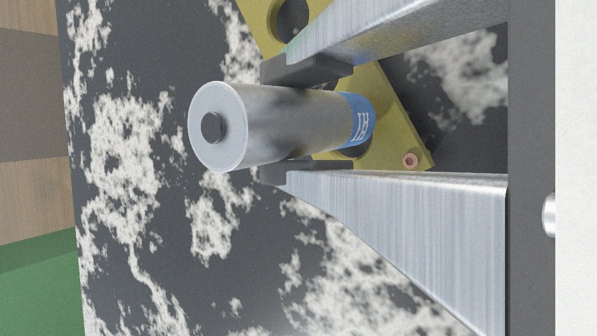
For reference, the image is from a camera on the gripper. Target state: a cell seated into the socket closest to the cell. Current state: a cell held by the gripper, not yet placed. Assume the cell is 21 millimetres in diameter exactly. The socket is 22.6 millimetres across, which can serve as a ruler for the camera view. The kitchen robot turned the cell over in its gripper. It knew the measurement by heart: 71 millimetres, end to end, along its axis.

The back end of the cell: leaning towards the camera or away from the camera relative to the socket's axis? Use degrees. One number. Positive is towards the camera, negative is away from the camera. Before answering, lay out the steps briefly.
If it were straight, the cell would be seen about 26° from end-on
It's seen about 26° from end-on
Its back end leans 26 - 26 = 0°
=> 0
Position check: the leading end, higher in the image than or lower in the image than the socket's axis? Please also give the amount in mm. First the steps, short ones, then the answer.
Leading end at (351, 119), socket at (346, 133)
Gap along the axis ≈ 5.6 mm
Pushed straight in, it lands at (357, 119)
Its miss has a component of 13.0 px up in the image
Scale that way ≈ 2.4 px/mm
Offset = 13.0 / 2.4 = 5.4 mm
=> Higher, 5.4 mm
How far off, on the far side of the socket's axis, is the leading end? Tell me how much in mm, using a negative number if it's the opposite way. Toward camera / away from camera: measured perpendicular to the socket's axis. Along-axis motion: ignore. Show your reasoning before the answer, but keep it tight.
Leading end at (351, 119), socket at (346, 133)
Gap along the axis ≈ 5.6 mm
Pushed straight in, it lands at (357, 119)
Its miss has a component of 11.9 px towards the camera
Scale that way ≈ 2.18 px/mm
Offset = 11.9 / 2.18 = 5.5 mm
=> -5.5
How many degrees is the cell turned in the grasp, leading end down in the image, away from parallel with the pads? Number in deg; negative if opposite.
-7
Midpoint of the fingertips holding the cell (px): (278, 124)
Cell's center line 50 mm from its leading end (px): (270, 124)
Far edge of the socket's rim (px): (323, 135)
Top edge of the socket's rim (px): (344, 106)
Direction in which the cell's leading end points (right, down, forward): [0.58, -0.13, 0.81]
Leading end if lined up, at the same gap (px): (340, 134)
